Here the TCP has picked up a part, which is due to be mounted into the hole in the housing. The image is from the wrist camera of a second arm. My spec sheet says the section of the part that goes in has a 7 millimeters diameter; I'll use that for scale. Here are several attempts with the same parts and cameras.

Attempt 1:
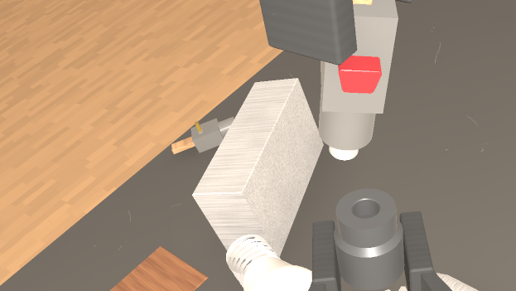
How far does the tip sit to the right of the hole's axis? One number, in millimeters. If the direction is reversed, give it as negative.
-3.9
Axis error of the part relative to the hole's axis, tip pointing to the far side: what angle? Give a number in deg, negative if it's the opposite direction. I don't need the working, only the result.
6.0
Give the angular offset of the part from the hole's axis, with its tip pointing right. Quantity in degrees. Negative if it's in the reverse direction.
-10.0
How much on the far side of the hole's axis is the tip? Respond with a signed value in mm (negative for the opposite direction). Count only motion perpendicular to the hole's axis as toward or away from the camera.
0.5
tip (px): [343, 150]

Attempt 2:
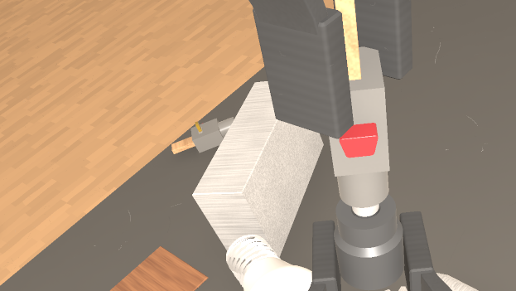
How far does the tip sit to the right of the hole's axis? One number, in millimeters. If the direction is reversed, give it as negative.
0.0
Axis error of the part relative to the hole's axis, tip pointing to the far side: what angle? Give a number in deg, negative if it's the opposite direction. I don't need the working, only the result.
0.0
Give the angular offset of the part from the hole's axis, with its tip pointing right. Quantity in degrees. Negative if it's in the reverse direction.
0.0
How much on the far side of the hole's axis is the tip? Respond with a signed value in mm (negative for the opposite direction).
0.0
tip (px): [365, 207]

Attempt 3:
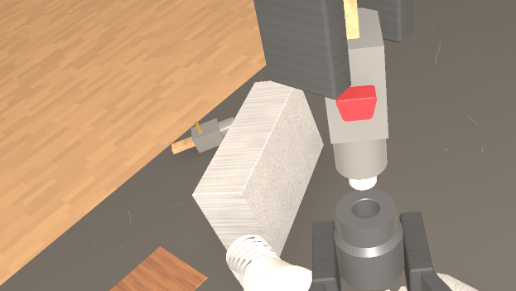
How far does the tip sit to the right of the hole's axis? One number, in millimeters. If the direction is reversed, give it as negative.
0.0
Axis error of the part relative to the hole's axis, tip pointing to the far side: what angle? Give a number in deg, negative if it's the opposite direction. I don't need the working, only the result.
-0.4
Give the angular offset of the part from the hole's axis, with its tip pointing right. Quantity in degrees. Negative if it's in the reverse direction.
-0.6
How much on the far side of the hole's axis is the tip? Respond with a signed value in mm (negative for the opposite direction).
0.0
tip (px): [363, 181]

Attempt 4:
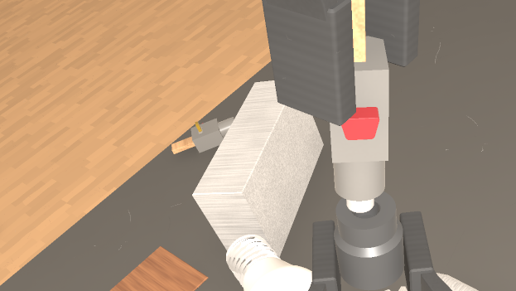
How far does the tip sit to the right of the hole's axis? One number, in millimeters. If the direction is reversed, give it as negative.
-1.3
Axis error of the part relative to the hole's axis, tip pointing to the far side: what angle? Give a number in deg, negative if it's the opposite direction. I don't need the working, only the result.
-5.1
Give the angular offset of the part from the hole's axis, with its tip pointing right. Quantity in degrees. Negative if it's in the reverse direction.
-3.8
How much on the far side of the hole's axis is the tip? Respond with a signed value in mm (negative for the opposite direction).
-1.5
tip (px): [360, 204]

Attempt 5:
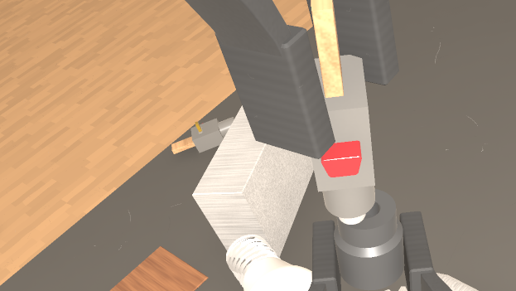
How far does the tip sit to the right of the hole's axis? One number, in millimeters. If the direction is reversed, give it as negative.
-3.7
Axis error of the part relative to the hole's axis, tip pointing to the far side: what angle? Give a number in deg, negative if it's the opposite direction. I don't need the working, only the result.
5.5
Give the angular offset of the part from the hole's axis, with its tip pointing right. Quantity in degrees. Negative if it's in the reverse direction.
0.5
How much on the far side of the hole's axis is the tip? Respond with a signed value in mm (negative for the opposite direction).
-4.3
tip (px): [352, 214]

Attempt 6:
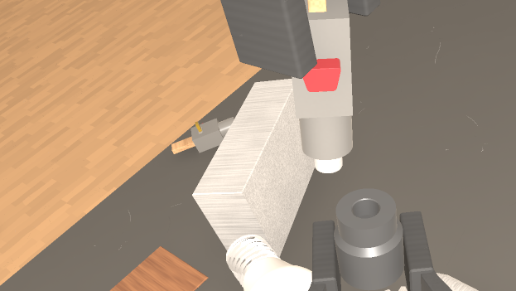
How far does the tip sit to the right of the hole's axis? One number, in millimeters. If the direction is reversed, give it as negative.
-8.0
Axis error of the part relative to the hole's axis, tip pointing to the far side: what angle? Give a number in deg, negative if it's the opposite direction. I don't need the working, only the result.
-4.8
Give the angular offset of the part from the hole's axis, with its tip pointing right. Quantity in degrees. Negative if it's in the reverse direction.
-3.7
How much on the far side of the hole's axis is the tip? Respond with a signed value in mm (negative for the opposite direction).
4.8
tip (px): [328, 165]

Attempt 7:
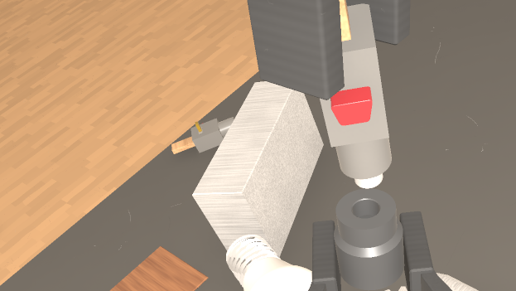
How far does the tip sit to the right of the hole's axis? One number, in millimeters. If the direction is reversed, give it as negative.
1.5
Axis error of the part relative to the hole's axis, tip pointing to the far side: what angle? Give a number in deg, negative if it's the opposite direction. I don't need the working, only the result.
2.2
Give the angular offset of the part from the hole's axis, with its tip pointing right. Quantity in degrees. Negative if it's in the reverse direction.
4.0
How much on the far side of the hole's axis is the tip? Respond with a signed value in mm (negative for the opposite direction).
-1.2
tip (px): [369, 179]
